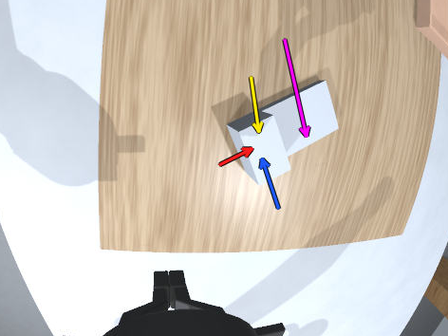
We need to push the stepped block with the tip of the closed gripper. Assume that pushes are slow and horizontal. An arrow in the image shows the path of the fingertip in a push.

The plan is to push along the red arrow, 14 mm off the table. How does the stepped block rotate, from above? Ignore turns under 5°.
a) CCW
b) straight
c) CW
b
